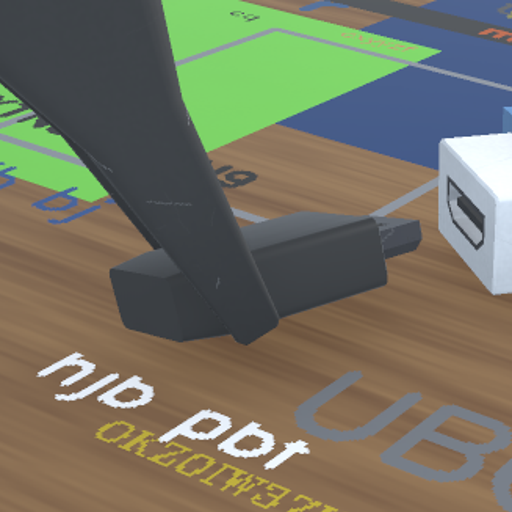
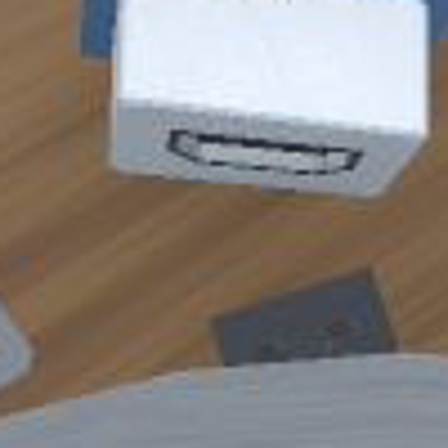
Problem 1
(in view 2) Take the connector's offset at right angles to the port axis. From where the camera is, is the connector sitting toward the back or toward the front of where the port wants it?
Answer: back

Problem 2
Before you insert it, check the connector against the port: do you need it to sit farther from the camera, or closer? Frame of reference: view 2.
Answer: Closer

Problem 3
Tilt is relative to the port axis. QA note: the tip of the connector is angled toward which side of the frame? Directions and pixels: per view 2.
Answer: Left

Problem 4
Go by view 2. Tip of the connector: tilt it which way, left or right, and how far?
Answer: 19° to the right

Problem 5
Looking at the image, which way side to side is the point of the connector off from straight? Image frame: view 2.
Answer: Left

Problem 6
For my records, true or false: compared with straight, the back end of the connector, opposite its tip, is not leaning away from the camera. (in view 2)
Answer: False

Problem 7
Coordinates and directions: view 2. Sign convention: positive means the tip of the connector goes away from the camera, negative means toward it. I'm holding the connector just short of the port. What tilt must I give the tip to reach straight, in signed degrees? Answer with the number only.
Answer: 3

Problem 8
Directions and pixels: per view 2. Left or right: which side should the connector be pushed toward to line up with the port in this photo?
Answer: left
